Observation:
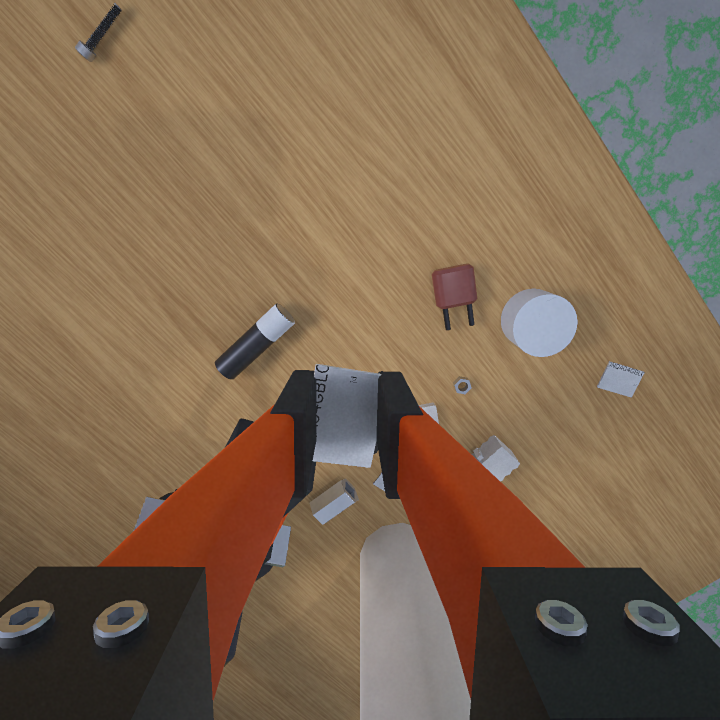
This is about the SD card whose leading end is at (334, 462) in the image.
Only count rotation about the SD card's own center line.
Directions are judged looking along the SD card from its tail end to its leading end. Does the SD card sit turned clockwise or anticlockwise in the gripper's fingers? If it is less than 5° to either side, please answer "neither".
anticlockwise
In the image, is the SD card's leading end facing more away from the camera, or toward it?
away
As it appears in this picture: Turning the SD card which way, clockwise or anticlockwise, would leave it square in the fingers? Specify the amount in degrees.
clockwise, 8°
